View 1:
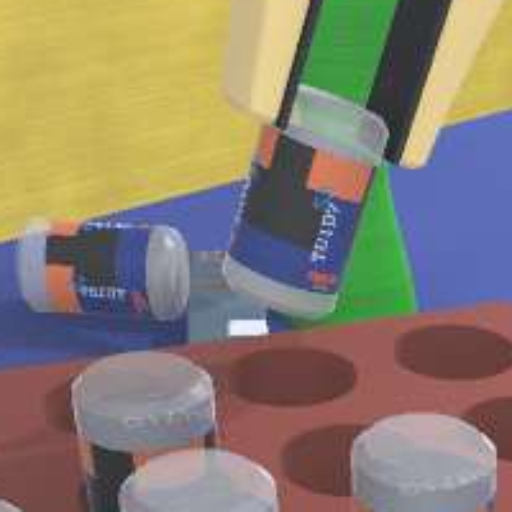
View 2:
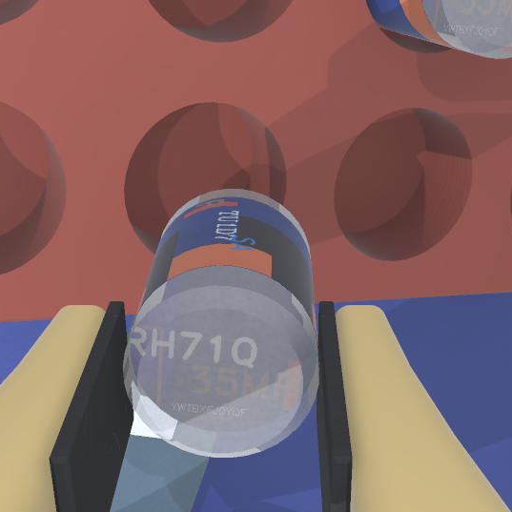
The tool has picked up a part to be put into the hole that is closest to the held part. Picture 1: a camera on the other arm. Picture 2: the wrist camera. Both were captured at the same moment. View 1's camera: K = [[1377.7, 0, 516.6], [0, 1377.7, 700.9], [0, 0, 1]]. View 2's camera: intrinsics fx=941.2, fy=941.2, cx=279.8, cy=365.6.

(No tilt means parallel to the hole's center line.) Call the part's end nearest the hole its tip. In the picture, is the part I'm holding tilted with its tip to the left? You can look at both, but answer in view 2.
No

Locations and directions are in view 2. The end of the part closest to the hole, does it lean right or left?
It leans right.

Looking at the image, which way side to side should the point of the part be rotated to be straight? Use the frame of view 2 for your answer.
Left

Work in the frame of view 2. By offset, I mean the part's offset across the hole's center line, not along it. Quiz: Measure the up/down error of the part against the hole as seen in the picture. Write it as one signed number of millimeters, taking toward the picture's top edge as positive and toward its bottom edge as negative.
-7.3 mm

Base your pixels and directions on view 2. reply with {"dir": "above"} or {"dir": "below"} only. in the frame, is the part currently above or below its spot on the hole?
{"dir": "below"}

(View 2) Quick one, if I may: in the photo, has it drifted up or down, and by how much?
Down, 7.3 mm
